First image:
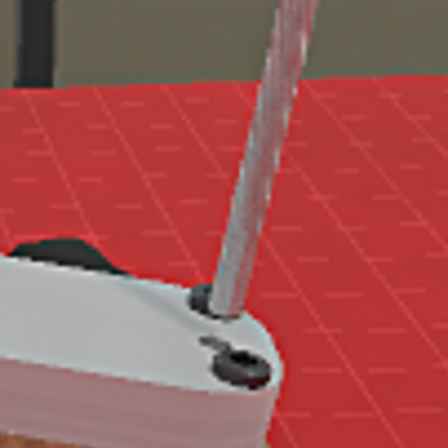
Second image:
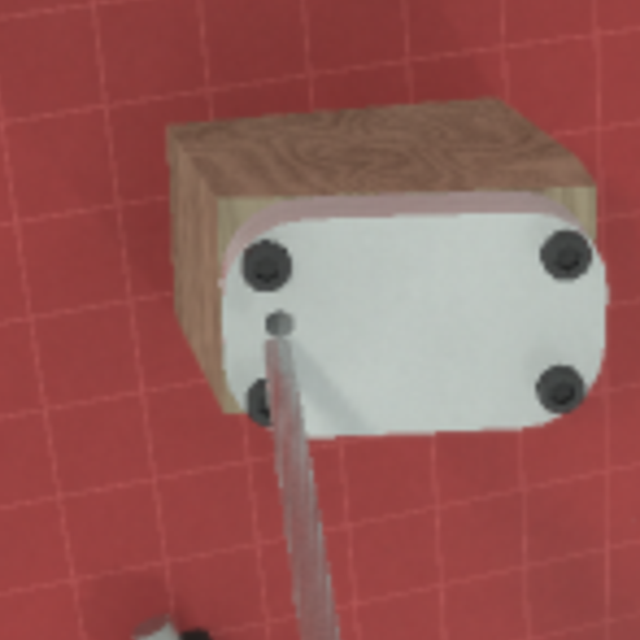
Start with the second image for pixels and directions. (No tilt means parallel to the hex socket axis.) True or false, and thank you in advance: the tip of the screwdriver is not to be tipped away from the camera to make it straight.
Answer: False

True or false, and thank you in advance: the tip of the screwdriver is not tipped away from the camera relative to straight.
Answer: True

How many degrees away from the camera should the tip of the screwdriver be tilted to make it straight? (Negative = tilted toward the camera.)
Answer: 3°

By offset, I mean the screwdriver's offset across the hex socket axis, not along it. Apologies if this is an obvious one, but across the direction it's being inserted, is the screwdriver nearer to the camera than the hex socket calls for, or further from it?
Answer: further

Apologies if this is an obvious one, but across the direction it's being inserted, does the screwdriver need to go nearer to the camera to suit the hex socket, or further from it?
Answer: nearer
